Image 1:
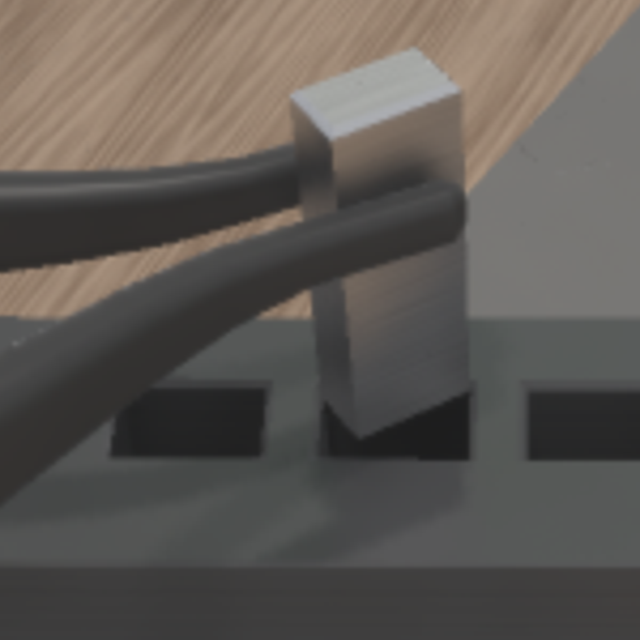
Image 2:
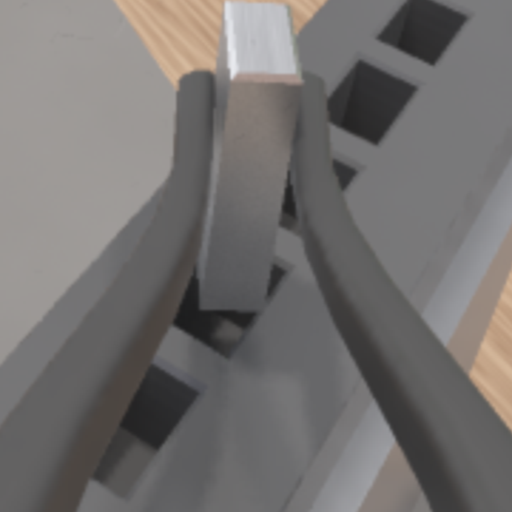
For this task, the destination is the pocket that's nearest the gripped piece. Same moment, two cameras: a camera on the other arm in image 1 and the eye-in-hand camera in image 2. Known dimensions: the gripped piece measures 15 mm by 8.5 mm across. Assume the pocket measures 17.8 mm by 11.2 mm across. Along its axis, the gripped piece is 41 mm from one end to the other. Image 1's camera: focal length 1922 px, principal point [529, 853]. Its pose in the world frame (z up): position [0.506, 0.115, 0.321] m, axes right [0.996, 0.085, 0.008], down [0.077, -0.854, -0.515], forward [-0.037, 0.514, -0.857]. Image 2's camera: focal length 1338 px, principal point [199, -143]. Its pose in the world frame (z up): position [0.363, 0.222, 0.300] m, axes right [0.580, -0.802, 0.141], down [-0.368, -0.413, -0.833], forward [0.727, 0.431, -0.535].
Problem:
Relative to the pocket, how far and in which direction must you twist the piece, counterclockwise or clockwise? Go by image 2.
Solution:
Twist it 33° clockwise.
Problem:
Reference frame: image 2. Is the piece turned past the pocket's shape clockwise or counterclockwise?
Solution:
counterclockwise
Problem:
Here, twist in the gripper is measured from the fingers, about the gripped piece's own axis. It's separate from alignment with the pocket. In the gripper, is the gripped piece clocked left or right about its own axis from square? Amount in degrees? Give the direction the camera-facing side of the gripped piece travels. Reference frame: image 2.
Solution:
right, 4°
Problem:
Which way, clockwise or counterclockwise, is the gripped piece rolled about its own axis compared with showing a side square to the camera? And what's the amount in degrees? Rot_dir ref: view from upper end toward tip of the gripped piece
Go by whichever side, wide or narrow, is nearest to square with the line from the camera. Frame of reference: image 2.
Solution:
counterclockwise, 10°
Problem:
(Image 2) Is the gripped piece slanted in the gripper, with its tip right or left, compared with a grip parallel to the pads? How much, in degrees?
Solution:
left, 6°
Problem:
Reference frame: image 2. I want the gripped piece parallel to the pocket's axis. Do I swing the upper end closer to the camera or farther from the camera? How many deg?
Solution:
closer, 1°
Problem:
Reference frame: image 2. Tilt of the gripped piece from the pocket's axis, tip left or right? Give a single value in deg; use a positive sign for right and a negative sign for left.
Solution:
3
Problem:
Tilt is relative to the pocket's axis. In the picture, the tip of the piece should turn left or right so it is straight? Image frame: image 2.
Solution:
left
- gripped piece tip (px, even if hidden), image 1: [395, 398]
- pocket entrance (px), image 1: [394, 419]
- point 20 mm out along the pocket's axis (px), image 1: [385, 289]
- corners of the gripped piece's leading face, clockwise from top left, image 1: [330, 402], [429, 359], [461, 394], [360, 438]
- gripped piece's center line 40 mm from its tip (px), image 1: [375, 93]
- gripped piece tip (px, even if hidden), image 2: [228, 270]
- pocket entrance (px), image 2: [223, 288]
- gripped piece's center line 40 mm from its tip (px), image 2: [261, 41]
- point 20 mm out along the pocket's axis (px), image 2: [246, 186]
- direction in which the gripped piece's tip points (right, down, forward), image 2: [-0.09, 0.85, 0.51]
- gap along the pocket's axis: 3.4 mm
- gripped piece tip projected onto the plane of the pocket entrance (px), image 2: [224, 286]
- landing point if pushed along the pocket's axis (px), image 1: [397, 418]
